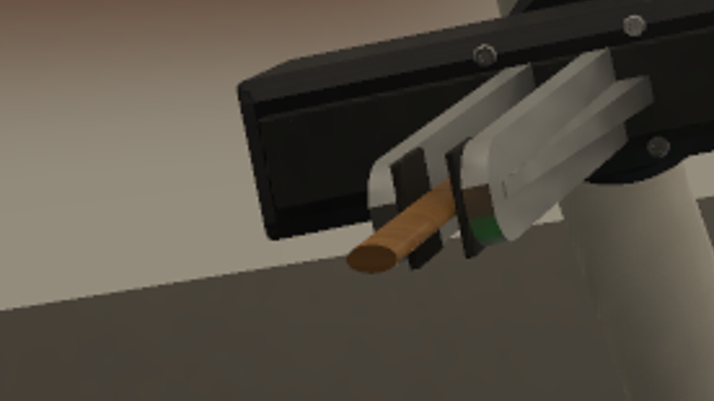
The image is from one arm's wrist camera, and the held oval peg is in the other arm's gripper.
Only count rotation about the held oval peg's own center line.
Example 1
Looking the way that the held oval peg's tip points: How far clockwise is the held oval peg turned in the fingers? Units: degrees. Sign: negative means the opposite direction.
-11

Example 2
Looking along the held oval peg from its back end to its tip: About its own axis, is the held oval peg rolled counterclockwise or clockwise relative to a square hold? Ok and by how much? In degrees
Counterclockwise, 11 degrees
